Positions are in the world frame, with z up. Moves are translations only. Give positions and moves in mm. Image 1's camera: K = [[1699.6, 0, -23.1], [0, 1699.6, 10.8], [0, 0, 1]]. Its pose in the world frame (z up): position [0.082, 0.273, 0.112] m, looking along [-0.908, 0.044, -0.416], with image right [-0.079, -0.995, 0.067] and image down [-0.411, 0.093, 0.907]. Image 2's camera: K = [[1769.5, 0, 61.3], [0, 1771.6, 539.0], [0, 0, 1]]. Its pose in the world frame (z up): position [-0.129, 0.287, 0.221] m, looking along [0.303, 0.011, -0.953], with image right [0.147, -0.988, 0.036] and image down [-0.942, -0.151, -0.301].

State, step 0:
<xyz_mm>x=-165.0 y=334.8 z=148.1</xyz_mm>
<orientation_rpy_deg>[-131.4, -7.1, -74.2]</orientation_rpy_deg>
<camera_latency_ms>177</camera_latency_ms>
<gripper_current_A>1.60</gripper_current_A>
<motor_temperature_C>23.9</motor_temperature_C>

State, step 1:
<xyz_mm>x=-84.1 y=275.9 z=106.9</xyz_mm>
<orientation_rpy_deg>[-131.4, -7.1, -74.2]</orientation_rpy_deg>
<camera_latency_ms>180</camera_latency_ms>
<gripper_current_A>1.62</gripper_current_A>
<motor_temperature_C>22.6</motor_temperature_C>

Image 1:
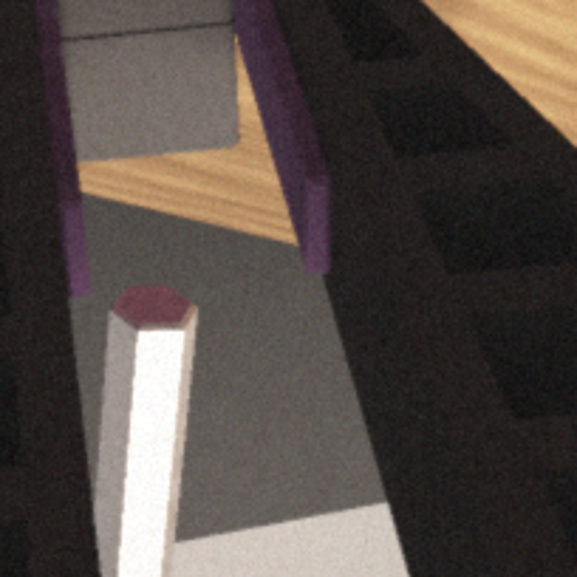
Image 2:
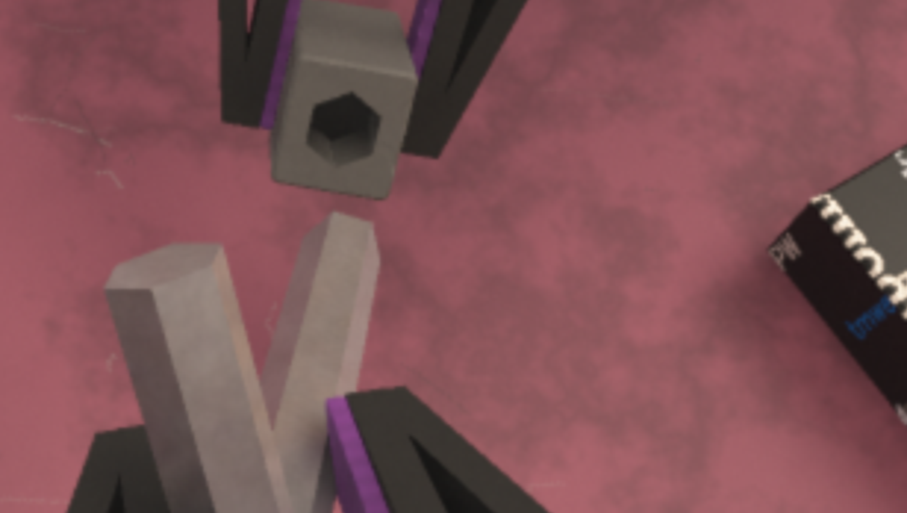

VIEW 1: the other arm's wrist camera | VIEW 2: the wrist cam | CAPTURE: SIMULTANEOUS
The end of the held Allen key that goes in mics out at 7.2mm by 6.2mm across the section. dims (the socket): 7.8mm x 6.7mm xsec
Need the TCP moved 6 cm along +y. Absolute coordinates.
x=-84.1 y=335.9 z=106.9
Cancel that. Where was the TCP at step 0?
x=-165.0 y=334.8 z=148.1
